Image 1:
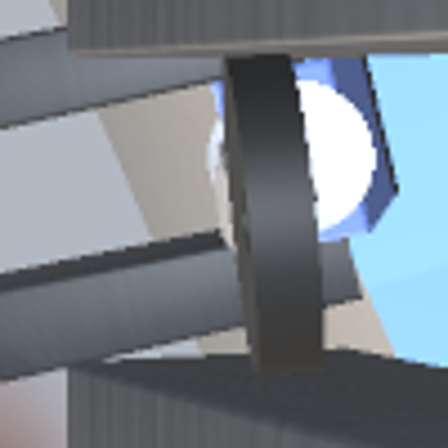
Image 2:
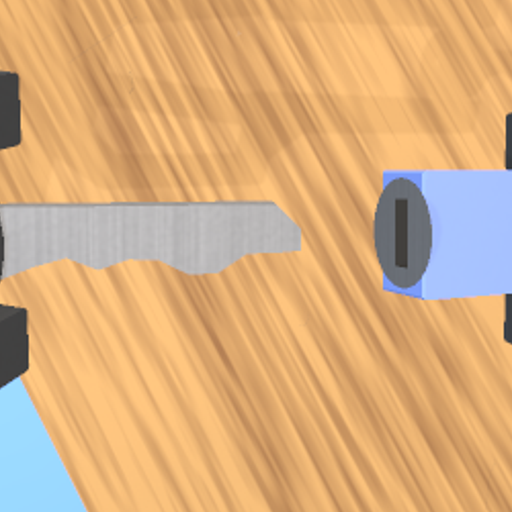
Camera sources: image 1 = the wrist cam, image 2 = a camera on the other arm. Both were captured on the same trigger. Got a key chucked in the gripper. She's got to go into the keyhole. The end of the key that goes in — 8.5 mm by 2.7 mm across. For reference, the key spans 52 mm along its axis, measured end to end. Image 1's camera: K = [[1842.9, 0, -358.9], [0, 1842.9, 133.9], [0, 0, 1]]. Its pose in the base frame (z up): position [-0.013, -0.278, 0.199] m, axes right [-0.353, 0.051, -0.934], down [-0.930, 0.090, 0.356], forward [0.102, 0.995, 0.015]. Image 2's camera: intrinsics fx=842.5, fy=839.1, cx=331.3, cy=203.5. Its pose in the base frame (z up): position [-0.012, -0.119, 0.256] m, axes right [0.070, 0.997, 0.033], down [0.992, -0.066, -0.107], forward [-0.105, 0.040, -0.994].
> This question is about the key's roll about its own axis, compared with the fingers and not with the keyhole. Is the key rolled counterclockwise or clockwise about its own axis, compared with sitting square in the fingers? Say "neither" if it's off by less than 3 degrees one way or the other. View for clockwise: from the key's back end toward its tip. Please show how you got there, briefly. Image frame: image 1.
Across its tip, its midline runs from [214, 182] to [248, 179]
Square in the fingers, that would run from [214, 181] to [248, 181]
So it's rolled about 6° counterclockwise
Answer: Counterclockwise
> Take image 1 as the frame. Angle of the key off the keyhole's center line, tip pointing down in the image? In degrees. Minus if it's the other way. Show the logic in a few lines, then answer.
Tip at [231, 181]
50 mm back along its center line: [279, 220]
If it were straight, that would be at [111, 254]
The difference has a component of 41.1 px up in the image
At about 16.69 px/mm, that's 41.1 / 16.69 = 2.5 mm
Its back end leans asin(2.5 / 50) = 3° that way, so its tip points down in the image
Answer: 3
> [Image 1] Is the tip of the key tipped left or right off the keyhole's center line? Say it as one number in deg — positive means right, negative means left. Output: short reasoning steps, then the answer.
Tip at [231, 181]
50 mm back along its center line: [279, 220]
If it were straight, that would be at [111, 254]
The difference has a component of 164.9 px right
At about 17.34 px/mm, that's 164.9 / 17.34 = 9.5 mm
Its back end leans asin(9.5 / 50) = 11° that way, so its tip points left
Answer: -11
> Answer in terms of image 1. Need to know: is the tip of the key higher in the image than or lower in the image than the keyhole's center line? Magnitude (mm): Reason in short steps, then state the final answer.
Tip at [231, 181], keyhole at [289, 157]
Gap along the axis ≈ 16.1 mm
Pushed straight in, it lands at [256, 165]
Its miss has a component of 9.2 px down in the image
Scale that way ≈ 10.79 px/mm
Offset = 9.2 / 10.79 = 0.9 mm
Answer: Lower, 0.9 mm
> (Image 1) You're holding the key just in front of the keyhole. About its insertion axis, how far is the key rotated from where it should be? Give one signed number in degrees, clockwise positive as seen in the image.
+7°
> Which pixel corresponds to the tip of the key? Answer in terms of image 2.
[298, 237]
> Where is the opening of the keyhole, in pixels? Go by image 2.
[401, 232]
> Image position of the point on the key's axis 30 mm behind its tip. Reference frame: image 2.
[30, 243]
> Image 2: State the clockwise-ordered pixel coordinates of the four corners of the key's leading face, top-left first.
[296, 224], [301, 229], [300, 250], [295, 245]
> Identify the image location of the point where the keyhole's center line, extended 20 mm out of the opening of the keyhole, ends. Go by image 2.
[258, 238]
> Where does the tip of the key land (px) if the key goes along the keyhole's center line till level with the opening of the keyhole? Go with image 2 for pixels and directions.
[413, 233]
